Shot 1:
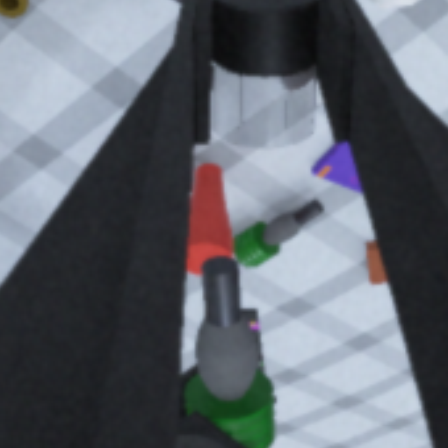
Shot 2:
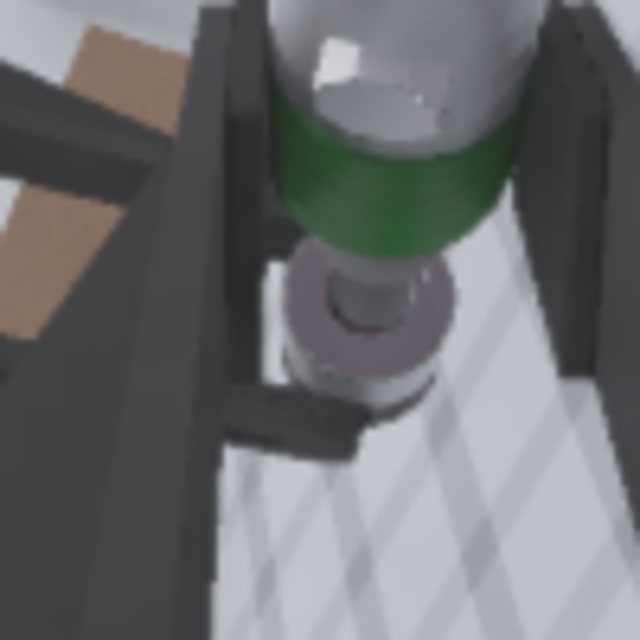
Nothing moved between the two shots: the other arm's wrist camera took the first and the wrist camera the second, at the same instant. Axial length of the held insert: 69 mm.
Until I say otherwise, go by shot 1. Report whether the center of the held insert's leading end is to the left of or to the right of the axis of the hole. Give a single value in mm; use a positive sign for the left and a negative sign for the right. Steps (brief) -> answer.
Tip at (219, 264), hole at (263, 128)
Gap along the axis ≈ 28.9 mm
Pushed straight in, it lands at (219, 126)
Its miss has a component of 43.7 px to the left
Scale that way ≈ 5.77 px/mm
Offset = 43.7 / 5.77 = 7.6 mm
Final answer: 7.6
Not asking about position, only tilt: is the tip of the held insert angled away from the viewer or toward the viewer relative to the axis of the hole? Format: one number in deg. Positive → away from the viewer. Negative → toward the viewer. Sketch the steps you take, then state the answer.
Tip at (219, 264)
30 mm back along its center line: (228, 383)
If it were straight, that would be at (219, 382)
The difference has a component of 1.3 px toward the viewer
At about 3.07 px/mm, that's 1.3 / 3.07 = 0.4 mm
Its rear end leans asin(0.4 / 30) = 1° that way, so its tip points away from the viewer
Final answer: 1
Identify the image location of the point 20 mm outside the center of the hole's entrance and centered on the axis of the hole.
(261, 226)
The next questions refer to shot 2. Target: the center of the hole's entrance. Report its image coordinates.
(369, 296)
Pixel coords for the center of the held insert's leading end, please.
(373, 289)
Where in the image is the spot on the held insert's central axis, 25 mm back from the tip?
(386, 179)
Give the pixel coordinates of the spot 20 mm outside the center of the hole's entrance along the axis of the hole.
(377, 237)
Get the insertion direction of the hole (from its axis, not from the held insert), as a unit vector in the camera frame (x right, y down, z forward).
[0.00, 0.50, 0.87]
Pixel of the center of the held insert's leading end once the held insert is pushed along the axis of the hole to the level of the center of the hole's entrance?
(361, 368)
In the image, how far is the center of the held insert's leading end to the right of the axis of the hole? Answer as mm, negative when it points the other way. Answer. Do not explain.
-0.9
